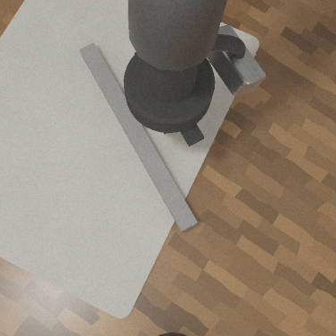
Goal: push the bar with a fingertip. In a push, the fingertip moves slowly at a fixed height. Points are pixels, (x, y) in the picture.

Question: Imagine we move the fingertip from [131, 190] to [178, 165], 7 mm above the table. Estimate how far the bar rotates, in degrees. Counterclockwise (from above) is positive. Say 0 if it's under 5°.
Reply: 17

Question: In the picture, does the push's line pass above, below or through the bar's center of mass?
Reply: Below it

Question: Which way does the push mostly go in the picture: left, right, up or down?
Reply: right
